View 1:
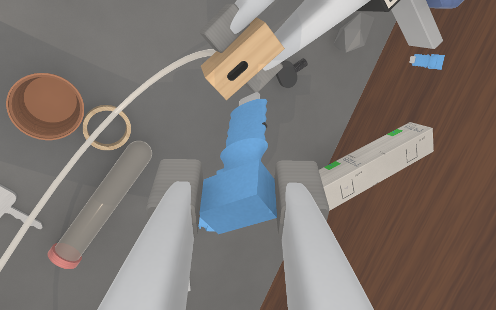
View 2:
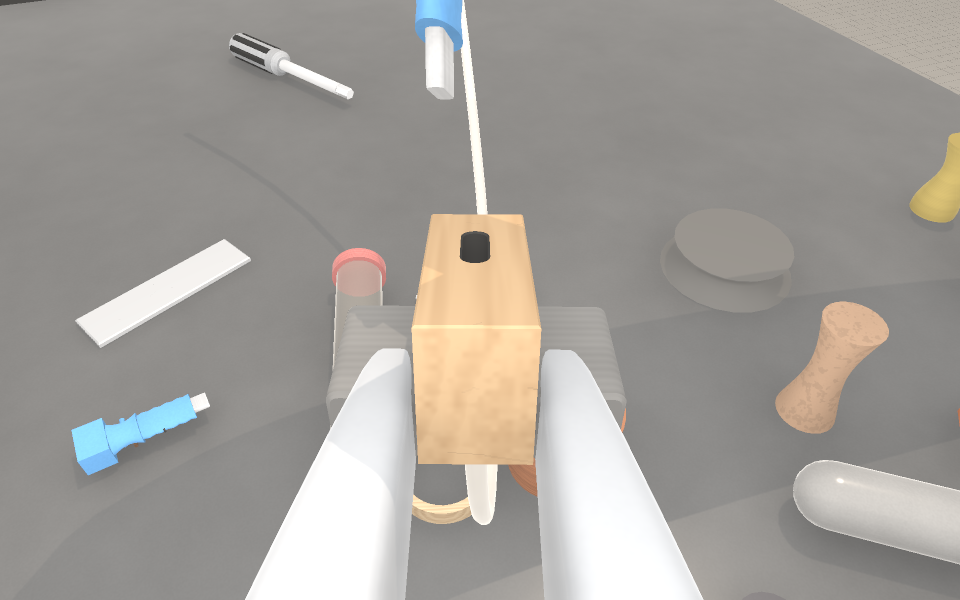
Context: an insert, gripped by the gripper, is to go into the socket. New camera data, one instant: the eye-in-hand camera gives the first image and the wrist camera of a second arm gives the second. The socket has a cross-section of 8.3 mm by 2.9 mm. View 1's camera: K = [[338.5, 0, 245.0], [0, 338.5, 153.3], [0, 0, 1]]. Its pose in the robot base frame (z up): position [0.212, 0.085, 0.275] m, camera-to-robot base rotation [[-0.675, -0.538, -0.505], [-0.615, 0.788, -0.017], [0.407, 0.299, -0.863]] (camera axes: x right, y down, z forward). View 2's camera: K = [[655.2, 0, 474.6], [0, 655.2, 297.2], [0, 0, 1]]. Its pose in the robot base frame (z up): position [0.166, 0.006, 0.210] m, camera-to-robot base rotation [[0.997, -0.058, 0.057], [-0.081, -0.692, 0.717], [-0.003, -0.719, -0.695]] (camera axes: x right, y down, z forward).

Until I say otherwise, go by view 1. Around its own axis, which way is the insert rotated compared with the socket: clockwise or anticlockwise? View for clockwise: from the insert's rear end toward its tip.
clockwise
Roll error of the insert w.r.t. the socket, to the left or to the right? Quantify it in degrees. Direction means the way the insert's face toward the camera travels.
8 degrees right
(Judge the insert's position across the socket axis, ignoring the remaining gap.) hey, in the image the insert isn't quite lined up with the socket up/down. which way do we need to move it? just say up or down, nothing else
up
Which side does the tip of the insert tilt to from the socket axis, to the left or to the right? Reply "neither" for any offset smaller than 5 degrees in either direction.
right
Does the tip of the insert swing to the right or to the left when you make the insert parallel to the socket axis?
left
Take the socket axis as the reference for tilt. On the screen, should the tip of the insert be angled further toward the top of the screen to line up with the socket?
No
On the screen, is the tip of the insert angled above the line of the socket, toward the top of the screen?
Yes
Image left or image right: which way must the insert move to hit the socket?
Image left
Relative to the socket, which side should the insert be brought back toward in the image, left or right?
Left
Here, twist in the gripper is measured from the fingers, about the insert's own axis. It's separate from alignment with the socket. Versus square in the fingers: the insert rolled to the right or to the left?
left
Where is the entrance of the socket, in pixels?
[237, 70]
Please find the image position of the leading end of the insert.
[249, 97]
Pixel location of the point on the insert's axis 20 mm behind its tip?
[244, 139]
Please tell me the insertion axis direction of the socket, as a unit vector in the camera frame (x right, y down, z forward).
[-0.21, -0.48, 0.85]
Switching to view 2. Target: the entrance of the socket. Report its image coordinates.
[475, 246]
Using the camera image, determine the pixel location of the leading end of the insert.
[440, 93]
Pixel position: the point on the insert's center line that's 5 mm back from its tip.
[440, 42]
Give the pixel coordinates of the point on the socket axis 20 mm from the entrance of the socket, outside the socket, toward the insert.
[476, 56]
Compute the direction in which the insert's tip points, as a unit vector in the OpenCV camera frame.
[0.01, 0.99, 0.12]
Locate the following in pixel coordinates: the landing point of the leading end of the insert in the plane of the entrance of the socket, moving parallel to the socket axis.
[443, 238]
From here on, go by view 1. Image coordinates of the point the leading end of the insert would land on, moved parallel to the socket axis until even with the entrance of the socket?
[239, 82]
